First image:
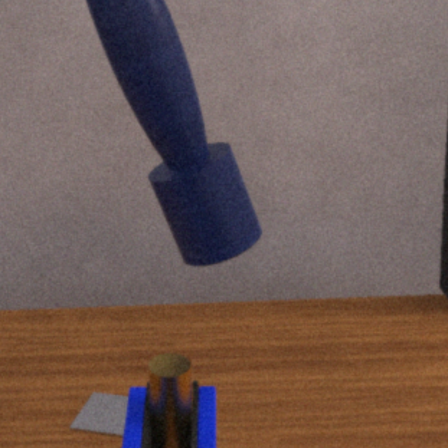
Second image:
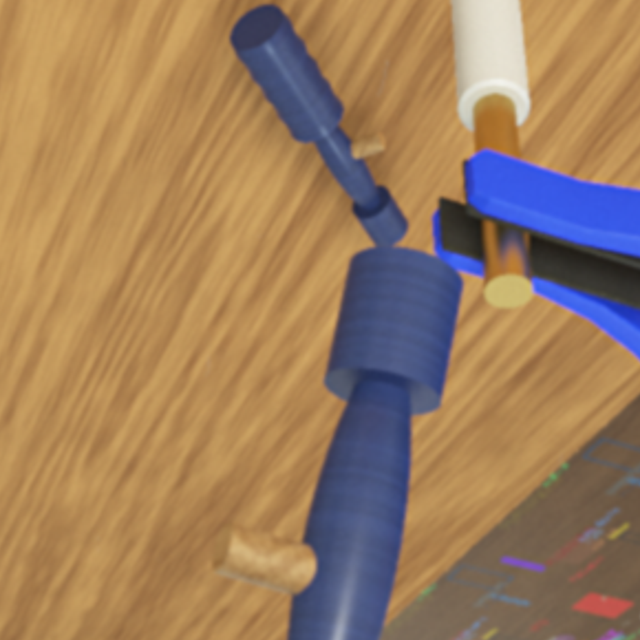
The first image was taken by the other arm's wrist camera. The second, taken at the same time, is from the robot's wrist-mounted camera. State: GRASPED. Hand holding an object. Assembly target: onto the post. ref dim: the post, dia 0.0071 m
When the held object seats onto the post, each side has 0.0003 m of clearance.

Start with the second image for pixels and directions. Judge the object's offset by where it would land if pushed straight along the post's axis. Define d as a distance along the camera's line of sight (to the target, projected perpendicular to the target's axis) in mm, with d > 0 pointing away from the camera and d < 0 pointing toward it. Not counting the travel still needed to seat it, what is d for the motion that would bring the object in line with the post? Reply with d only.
17.8
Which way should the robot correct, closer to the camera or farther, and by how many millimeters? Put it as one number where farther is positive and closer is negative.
+17.8 mm
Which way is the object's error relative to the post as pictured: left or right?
Left
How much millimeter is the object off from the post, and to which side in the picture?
13.7 mm to the left
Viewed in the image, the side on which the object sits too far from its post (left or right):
Left
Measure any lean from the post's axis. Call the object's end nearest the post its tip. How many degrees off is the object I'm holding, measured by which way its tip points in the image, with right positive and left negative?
13°
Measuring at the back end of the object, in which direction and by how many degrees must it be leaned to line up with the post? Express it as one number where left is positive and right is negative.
-13°
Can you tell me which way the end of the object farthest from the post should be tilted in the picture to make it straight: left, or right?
Right
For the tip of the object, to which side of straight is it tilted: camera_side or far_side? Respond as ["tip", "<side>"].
["tip", "camera_side"]
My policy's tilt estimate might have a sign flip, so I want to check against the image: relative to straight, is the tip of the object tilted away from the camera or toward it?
The tip is tilted toward the camera.
